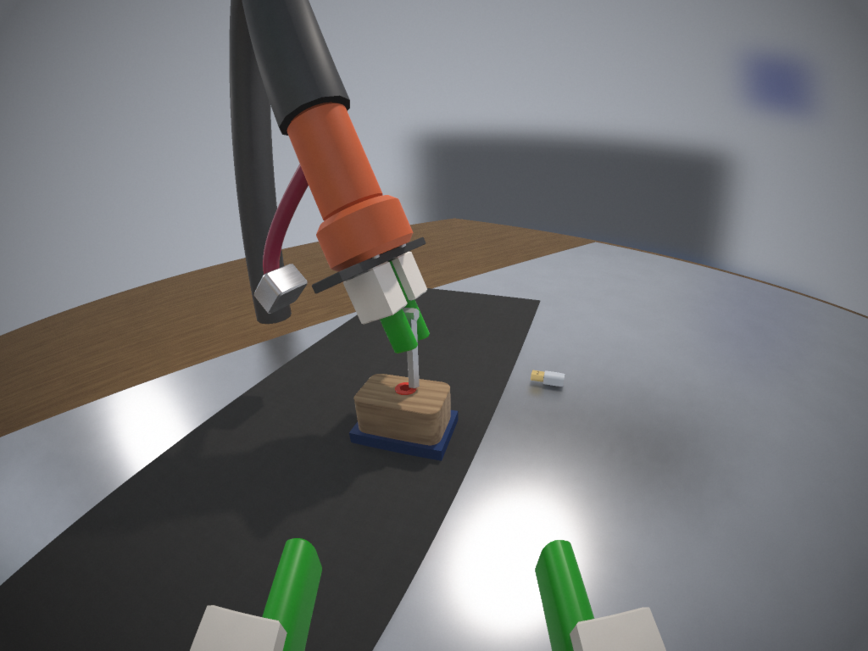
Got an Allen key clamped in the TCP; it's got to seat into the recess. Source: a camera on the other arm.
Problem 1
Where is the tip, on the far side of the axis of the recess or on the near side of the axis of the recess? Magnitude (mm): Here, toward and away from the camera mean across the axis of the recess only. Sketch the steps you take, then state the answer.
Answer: Tip at (414,386), recess at (405,387)
Gap along the axis ≈ 2.0 mm
Pushed straight in, it lands at (414,388)
Its miss has a component of 1.6 px to the near side
Scale that way ≈ 0.74 px/mm
Offset = 1.6 / 0.74 = 2.2 mm
Answer: Near side, 2.2 mm
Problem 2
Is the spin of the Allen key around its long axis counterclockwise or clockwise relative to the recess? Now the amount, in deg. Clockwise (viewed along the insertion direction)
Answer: Unclear from this view: probably between 17° clockwise and 20° counterclockwise. I'd look again from closer, or from another side.
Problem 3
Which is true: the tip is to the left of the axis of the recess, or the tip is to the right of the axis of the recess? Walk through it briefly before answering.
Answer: Tip at (414,386), recess at (405,387)
Gap along the axis ≈ 2.0 mm
Pushed straight in, it lands at (414,388)
Its miss has a component of 8.5 px right
Scale that way ≈ 1.38 px/mm
Offset = 8.5 / 1.38 = 6.2 mm
Answer: Right
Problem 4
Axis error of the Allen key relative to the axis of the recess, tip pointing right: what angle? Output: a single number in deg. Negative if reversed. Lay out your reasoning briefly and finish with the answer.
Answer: Tip at (414,386)
50 mm back along its center line: (410,319)
If it were straight, that would be at (410,322)
The difference has a component of 0.9 px right
At about 1.5 px/mm, that's 0.9 / 1.5 = 0.6 mm
Its rear end leans asin(0.6 / 50) = 1° that way, so its tip points left
Answer: -1
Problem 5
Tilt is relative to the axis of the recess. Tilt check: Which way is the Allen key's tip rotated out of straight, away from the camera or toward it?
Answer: The tip is rotated 7° toward the camera.
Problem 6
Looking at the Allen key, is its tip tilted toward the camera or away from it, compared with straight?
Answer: toward
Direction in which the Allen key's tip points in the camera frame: [0.02, 0.96, 0.28]
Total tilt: 7°
